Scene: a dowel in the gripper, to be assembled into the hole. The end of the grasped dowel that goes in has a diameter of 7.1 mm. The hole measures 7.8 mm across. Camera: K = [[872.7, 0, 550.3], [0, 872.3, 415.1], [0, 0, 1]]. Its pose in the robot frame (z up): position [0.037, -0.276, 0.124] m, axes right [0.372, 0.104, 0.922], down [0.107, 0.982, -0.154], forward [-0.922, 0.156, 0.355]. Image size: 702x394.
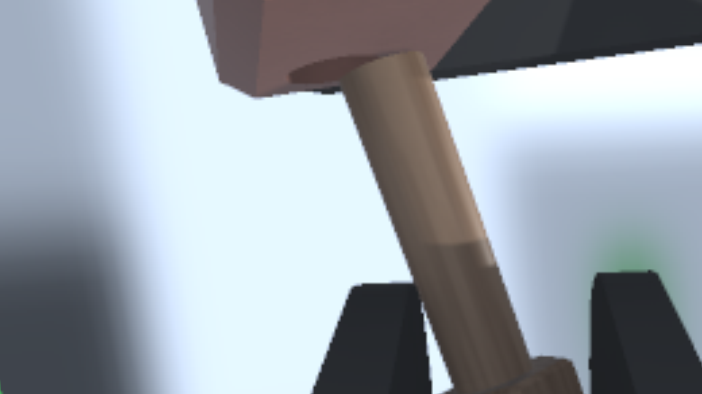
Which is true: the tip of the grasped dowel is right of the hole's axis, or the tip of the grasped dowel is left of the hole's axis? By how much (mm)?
Right, 3.5 mm
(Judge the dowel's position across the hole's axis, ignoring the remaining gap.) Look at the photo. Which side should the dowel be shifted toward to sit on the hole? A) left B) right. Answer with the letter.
A
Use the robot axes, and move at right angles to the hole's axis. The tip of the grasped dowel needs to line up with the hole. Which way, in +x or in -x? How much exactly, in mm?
-x, 0.6 mm
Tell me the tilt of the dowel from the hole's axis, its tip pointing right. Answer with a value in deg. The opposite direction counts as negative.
-6
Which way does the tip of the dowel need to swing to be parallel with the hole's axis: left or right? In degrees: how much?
Right, 6°
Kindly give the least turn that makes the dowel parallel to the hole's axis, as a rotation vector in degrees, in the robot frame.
[-6, 0, 2]
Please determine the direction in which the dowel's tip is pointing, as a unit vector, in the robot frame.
[-0.03, -0.97, -0.23]
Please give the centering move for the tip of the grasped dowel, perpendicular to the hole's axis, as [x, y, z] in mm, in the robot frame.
[-0.6, 0.4, -3.5]
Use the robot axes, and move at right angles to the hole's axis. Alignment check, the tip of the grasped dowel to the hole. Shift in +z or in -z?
-z
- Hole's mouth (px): (335, 70)
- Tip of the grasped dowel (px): (381, 68)
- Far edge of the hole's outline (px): (339, 80)
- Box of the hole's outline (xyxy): [285, 54, 384, 84]
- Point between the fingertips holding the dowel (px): (508, 342)
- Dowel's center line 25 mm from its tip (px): (488, 364)
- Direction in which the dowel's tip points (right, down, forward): [-0.33, -0.92, -0.21]
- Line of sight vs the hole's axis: 78°
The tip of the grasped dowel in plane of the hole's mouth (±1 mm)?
Yes
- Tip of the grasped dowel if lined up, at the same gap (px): (337, 77)
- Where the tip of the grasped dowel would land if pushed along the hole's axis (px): (379, 61)
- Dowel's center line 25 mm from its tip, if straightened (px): (457, 373)
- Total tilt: 6°
